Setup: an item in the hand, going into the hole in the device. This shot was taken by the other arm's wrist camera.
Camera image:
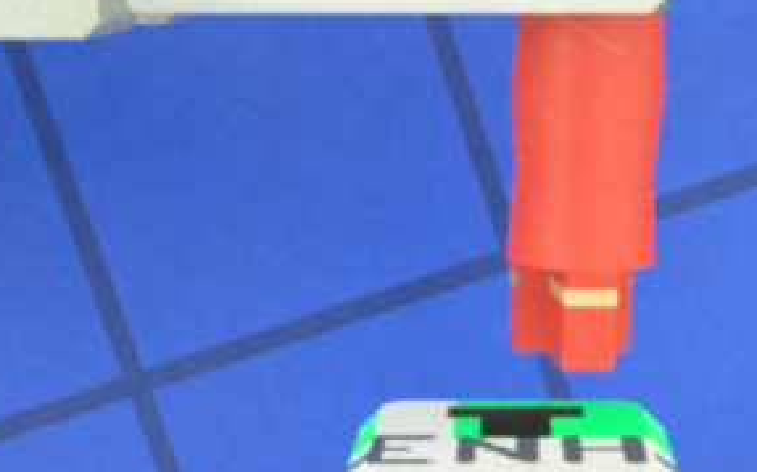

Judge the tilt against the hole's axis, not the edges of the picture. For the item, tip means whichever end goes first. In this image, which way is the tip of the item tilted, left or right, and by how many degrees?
Left, 2 degrees

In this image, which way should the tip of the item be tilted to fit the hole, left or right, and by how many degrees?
Right, 2 degrees

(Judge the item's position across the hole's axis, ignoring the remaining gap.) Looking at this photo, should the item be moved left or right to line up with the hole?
It should be moved left.

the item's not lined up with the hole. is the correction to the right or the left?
to the left

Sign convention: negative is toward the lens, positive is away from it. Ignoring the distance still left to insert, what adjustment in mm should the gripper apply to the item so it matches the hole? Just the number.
-2.2

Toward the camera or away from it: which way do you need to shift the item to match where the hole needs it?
Toward
